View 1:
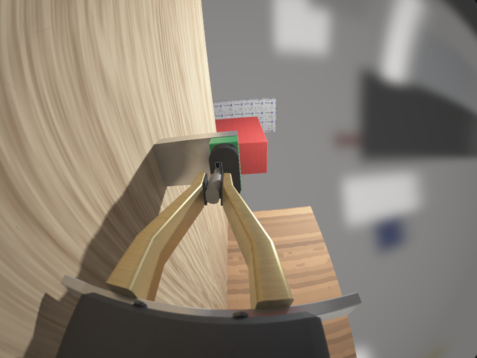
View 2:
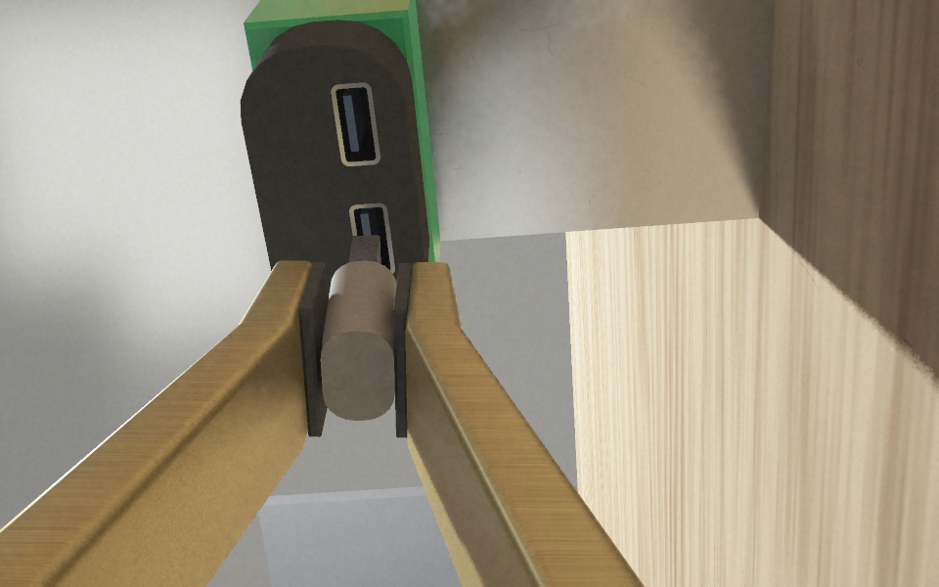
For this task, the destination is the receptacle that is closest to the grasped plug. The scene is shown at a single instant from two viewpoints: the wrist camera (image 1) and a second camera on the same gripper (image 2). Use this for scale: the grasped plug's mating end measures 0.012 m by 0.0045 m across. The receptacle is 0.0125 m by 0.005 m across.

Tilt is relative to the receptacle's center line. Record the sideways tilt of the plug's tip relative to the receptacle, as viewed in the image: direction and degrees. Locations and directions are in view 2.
Left, 2°
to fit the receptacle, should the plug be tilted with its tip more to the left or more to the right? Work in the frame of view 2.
right
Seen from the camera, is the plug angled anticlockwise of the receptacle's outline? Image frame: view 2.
No
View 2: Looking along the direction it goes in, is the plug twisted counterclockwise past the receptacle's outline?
No.
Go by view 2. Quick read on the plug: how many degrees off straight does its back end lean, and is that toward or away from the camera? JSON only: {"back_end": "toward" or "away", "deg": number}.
{"back_end": "toward", "deg": 4}
